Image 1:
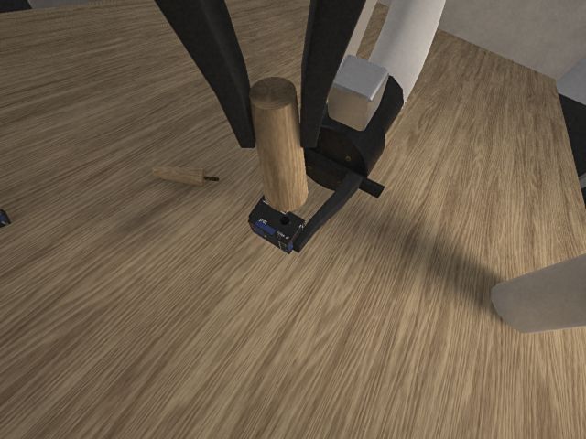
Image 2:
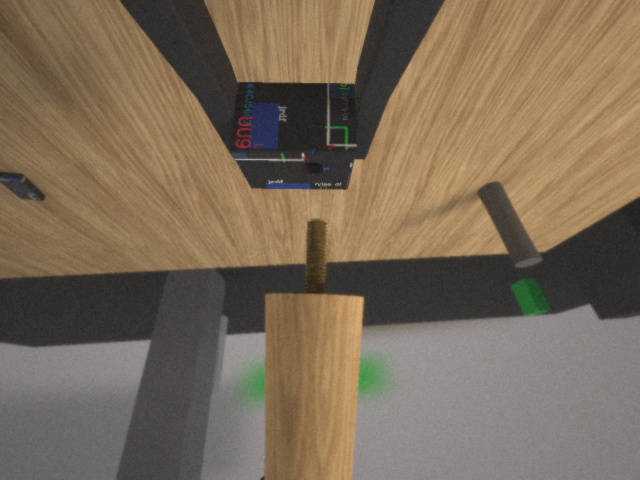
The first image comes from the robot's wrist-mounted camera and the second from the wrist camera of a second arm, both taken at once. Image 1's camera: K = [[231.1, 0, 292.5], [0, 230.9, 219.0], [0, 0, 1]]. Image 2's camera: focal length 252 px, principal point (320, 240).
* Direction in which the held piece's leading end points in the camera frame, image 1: [0.04, 0.39, 0.92]

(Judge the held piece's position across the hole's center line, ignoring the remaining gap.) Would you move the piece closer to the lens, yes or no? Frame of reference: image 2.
No

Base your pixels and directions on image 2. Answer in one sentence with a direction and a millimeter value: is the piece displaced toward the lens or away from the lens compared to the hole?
It is displaced 2.8 mm toward the lens.
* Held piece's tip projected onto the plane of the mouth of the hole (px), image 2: (318, 163)
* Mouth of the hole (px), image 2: (312, 168)

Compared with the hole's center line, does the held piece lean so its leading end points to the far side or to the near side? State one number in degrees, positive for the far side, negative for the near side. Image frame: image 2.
-1
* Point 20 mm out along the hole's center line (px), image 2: (311, 230)
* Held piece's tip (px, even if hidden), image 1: (288, 207)
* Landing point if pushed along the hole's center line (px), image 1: (289, 218)

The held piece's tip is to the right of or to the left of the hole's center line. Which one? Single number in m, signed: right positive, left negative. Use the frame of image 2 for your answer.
0.0017
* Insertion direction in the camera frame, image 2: [0.01, -0.96, 0.26]
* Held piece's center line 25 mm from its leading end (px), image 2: (314, 315)
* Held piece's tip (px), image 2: (317, 221)

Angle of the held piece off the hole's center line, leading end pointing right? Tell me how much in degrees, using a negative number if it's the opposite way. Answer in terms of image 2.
1
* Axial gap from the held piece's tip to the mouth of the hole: 0.0182 m
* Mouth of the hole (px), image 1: (284, 220)
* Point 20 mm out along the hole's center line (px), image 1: (283, 208)
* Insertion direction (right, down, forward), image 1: [0.02, 0.39, 0.92]

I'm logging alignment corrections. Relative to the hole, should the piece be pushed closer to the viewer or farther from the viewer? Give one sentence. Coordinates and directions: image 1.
It should be pushed closer to the viewer.

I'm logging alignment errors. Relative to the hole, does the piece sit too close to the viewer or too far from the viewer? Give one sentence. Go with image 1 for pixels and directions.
It sits too far from the viewer.
